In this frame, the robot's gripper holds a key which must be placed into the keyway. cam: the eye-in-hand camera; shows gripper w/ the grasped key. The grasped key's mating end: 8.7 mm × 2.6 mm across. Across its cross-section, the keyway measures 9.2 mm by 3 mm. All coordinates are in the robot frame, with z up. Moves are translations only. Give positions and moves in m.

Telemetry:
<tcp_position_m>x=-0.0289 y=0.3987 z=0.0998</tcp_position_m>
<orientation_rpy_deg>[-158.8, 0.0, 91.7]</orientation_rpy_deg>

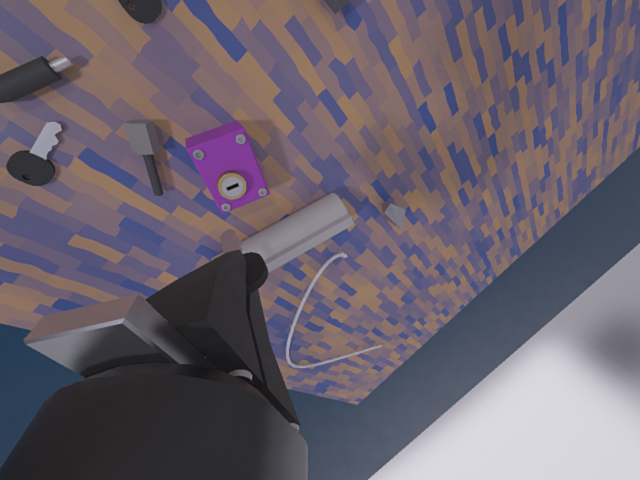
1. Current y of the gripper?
0.3987 m
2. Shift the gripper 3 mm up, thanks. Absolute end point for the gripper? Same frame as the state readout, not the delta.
x=-0.0289 y=0.3987 z=0.1028
